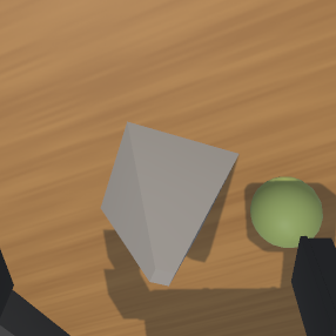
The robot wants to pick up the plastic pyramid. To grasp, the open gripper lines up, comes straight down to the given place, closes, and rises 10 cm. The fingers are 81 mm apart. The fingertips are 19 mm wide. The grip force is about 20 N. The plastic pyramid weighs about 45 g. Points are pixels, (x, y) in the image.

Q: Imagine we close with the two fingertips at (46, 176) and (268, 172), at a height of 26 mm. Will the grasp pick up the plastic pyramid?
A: No
